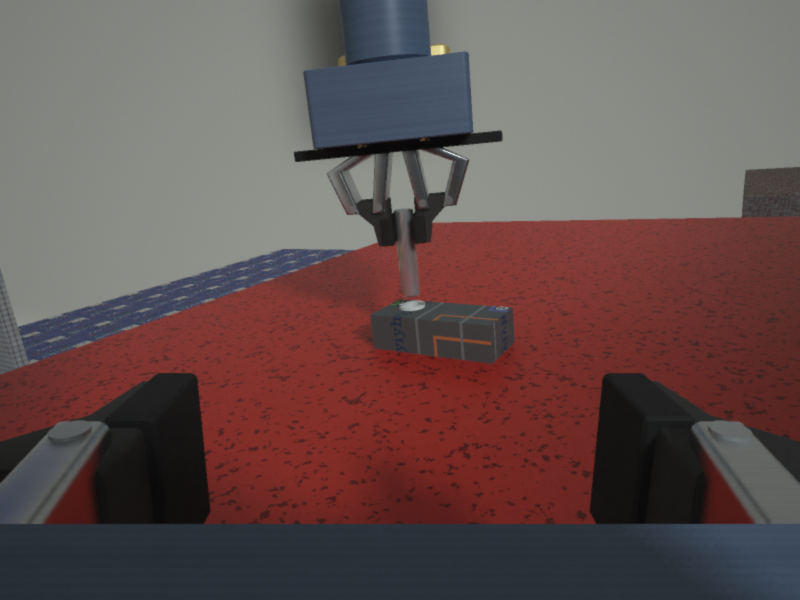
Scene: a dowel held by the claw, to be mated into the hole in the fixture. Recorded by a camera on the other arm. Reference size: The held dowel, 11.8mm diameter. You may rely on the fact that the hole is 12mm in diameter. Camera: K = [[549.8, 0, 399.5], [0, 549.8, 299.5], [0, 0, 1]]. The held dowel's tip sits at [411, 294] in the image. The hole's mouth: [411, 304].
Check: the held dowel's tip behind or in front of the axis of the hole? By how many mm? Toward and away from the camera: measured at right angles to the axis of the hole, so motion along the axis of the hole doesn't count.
Hard to tell from this view: probably between 8.0 mm in front and 2.0 mm behind. A closer look or another angle would help.

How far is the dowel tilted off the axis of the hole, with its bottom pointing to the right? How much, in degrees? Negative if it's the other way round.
0
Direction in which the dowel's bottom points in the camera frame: [0.10, 0.96, 0.27]
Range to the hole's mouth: 34.3 cm
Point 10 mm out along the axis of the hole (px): [410, 288]
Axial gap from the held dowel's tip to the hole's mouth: 6.1 mm
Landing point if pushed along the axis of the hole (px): [412, 304]
